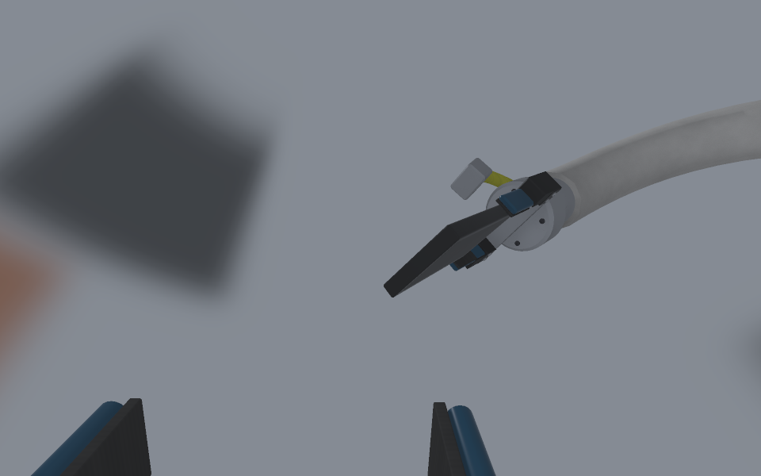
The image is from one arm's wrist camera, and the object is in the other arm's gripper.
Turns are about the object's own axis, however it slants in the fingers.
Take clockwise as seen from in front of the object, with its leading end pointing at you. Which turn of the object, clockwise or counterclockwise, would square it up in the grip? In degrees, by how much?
3° counterclockwise
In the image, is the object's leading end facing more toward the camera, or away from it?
Toward
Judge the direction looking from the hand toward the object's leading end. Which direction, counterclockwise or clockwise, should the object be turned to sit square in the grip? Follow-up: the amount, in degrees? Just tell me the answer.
3° clockwise
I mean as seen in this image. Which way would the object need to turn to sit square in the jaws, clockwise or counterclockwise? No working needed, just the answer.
Counterclockwise
